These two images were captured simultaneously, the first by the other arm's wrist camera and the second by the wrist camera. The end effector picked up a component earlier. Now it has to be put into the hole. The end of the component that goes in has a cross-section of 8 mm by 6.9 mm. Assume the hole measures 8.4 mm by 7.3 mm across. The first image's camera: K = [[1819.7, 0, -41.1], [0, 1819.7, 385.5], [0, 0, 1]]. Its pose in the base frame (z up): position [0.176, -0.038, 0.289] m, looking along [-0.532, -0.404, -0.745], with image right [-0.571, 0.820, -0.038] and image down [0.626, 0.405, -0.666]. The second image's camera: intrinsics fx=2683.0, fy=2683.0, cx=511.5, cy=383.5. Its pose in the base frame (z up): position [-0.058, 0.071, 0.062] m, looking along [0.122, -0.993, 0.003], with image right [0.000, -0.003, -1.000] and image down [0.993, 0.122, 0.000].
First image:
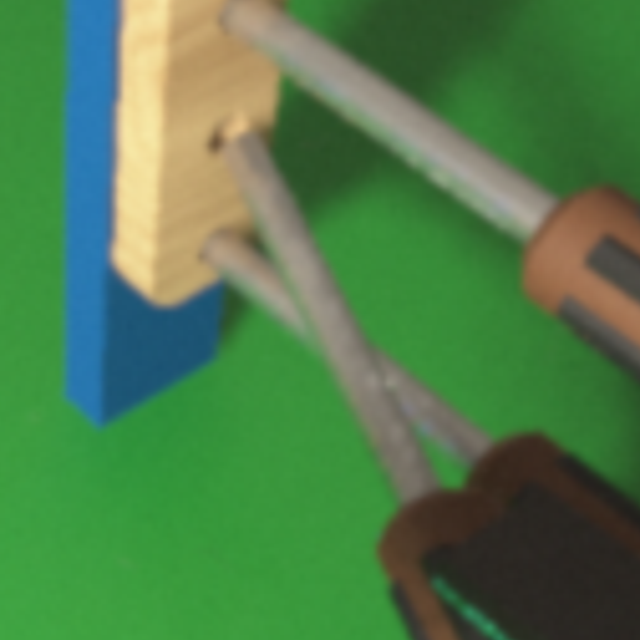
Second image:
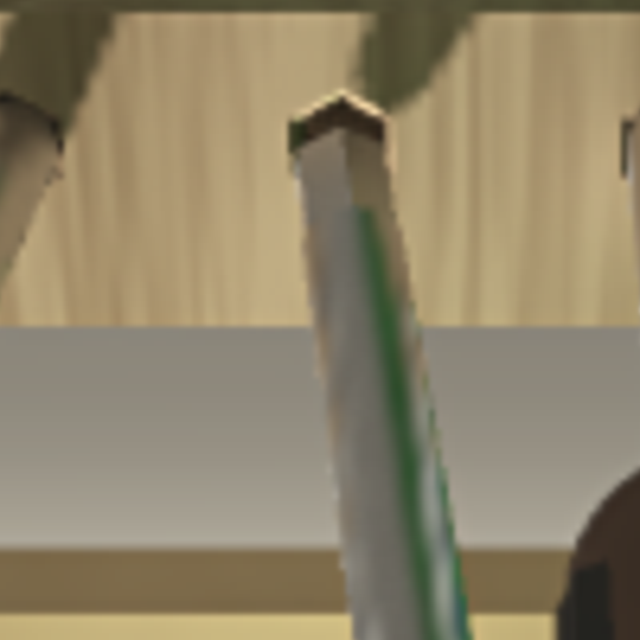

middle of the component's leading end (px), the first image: [239, 144]
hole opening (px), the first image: [227, 135]
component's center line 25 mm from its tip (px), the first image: [294, 251]
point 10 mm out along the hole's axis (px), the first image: [266, 164]
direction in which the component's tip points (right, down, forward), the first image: [-0.29, -0.80, 0.53]
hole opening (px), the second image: [342, 147]
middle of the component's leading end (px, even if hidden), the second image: [339, 161]
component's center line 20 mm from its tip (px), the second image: [366, 334]
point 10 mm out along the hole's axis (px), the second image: [334, 193]
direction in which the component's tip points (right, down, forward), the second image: [-0.14, -0.71, 0.69]
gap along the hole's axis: 3.2 mm
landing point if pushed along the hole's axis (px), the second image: [342, 147]
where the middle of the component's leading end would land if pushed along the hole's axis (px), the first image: [227, 135]
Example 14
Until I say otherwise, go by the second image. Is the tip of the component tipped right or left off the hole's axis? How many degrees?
12° left
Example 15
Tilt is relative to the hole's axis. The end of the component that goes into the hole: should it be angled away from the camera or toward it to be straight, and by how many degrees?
Away from the camera, 18°
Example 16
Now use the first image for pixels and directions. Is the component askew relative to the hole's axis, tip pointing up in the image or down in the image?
up
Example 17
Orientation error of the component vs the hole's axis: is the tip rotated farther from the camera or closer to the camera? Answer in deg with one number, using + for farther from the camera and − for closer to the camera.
+6
